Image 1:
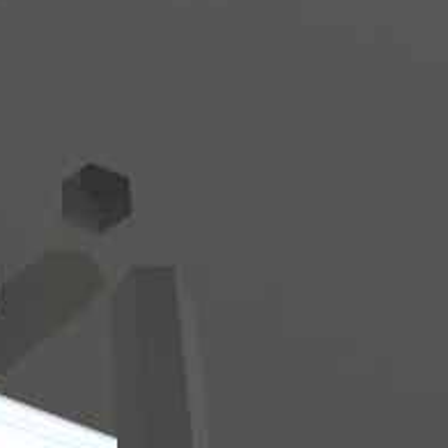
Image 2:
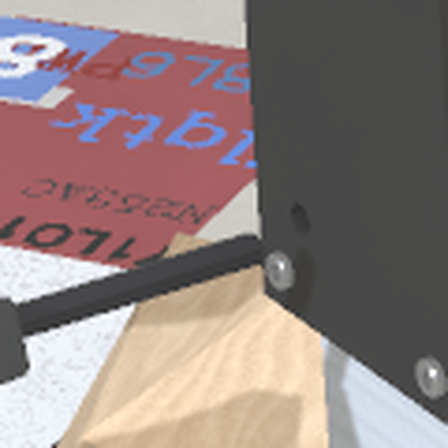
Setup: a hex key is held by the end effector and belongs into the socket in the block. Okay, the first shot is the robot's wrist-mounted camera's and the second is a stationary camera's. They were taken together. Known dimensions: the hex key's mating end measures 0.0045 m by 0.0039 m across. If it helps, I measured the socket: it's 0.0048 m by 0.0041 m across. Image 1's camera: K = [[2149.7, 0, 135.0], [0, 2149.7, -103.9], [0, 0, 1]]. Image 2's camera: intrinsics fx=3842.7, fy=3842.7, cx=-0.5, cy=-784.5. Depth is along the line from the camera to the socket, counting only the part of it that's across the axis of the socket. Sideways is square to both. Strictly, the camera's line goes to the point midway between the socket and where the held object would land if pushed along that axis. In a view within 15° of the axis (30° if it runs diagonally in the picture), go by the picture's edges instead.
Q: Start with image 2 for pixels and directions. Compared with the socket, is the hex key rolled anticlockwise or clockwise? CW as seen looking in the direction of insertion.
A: anticlockwise
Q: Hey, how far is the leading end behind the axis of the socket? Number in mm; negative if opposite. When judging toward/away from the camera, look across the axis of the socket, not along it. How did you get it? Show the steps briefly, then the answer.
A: Image 2: leading end at (256, 247), socket at (300, 220)
Image 1: leading end at (151, 295), socket at (94, 199)
Let g be the gap along the axis, d the offset away from image 2's camera, and s the offset downward in image 2
s ≈ 1.6 mm
In image 2 it looks 6.2 mm out along the axis: 0.89 g + 0.45 d = 6.2
In image 1 it looks 2.9 mm across the axis (right is positive): -1.0 d + 0.04 s = 2.9
Solving: g = 8.4 mm, d = -2.8 mm
Answer: -2.8
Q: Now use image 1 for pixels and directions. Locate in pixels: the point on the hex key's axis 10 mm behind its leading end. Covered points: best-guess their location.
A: (159, 398)
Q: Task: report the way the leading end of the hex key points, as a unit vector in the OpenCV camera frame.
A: [-0.03, -0.34, 0.94]
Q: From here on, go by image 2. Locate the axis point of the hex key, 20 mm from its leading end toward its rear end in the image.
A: (113, 292)
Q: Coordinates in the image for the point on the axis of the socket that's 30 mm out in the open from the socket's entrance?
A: (89, 285)
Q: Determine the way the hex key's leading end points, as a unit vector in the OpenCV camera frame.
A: [0.89, -0.15, 0.44]
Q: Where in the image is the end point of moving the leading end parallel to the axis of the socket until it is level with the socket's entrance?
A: (314, 229)
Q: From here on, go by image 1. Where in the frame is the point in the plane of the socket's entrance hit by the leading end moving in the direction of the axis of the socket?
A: (145, 220)
